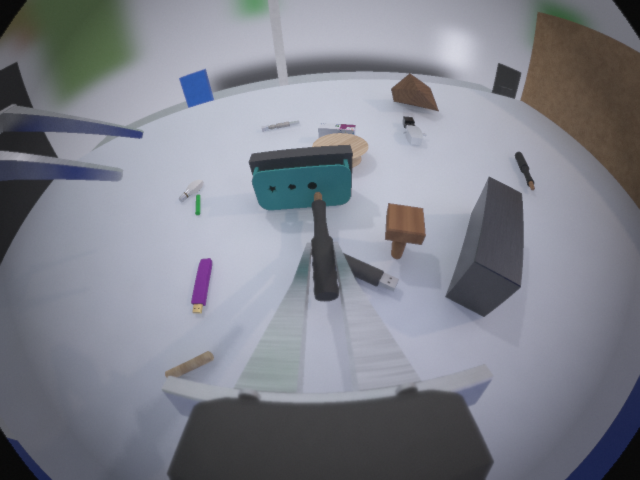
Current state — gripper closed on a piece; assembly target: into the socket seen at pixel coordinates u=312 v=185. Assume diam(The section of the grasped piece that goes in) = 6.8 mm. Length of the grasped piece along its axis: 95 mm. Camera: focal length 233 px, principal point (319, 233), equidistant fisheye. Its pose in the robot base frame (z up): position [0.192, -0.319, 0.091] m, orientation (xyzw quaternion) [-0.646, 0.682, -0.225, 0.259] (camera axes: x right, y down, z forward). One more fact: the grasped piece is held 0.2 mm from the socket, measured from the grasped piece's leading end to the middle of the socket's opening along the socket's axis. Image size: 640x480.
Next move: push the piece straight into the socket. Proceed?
No. Move the piece 4.4 mm to the left and 8.8 mm nearer to the camera. Then guide it straight in.

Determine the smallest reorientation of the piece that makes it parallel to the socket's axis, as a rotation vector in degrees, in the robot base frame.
[0, 0, -2]

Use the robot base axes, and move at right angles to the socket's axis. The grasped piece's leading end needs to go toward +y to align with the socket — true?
yes

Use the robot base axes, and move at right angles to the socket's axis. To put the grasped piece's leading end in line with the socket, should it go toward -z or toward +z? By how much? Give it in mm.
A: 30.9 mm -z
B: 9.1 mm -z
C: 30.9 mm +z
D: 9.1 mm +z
D

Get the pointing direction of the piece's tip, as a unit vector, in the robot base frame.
[1.00, 0.03, 0.00]

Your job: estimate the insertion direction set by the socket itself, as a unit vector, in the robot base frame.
[1.00, 0.00, 0.00]

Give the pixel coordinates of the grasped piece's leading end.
(317, 193)

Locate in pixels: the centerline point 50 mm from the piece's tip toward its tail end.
(321, 239)

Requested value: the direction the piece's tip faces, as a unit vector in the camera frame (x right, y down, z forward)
[-0.06, -0.76, 0.64]

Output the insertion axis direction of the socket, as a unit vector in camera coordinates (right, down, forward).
[-0.03, -0.76, 0.64]

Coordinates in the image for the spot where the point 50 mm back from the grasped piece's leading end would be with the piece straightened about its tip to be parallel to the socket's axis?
(319, 239)

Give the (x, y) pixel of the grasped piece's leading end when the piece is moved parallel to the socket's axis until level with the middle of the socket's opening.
(317, 193)

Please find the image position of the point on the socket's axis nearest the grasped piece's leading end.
(312, 186)
